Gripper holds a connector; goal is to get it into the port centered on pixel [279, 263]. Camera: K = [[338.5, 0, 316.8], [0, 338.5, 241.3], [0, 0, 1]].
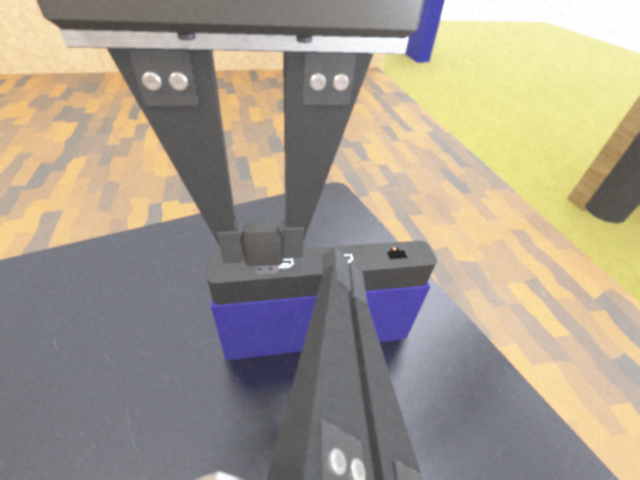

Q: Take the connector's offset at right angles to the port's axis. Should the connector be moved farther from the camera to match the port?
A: Yes
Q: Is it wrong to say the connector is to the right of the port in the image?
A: Yes
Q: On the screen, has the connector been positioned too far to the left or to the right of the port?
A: It has been positioned too far to the left.
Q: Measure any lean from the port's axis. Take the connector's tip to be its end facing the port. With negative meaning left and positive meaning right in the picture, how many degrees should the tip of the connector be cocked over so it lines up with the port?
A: -2.2°
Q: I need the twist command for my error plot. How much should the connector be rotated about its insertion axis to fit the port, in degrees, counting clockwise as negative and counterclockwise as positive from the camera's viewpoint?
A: 7.3°
